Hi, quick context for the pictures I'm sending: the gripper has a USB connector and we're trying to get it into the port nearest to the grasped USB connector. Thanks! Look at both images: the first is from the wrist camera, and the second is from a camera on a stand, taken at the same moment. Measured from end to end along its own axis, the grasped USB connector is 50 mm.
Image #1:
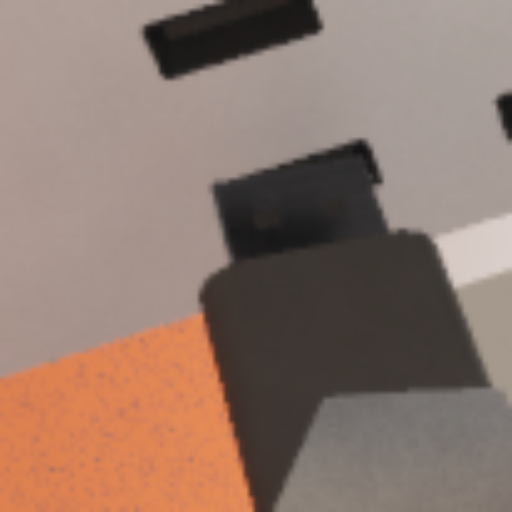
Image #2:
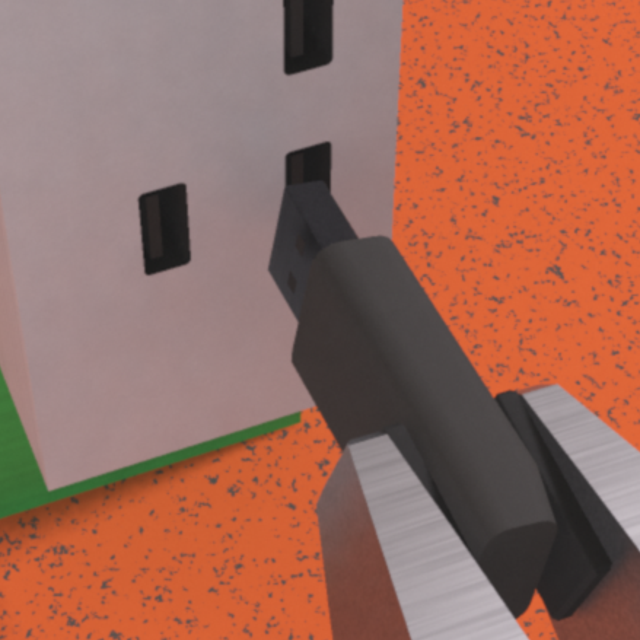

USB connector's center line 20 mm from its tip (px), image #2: (372, 354)
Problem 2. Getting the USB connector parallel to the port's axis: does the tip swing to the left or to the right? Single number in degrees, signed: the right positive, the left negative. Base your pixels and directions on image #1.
3
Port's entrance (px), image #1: (301, 184)
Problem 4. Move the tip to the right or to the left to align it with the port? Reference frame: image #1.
Right
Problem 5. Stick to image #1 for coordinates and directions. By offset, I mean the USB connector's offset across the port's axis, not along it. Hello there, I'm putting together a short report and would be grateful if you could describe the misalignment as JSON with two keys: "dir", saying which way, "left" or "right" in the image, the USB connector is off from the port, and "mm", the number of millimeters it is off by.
{"dir": "left", "mm": 1.0}
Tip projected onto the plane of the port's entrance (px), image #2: (280, 199)
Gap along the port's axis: 0.0039 m
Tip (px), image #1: (290, 188)
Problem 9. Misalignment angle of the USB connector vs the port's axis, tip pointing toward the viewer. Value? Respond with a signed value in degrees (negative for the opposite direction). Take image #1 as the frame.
1
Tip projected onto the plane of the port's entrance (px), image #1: (282, 158)
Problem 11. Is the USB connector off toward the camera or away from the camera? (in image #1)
toward the camera
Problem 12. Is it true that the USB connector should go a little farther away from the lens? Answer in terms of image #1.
Yes
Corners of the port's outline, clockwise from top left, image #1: (215, 184), (366, 137), (384, 183), (237, 230)
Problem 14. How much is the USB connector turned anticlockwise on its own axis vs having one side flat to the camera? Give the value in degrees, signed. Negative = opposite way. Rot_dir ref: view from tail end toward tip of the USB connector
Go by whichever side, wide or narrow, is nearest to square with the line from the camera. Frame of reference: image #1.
-6
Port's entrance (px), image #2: (308, 188)
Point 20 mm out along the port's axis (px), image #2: (381, 322)
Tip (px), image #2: (294, 225)
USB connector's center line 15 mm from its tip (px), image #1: (331, 314)
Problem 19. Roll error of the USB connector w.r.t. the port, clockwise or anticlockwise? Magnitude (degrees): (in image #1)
11° clockwise
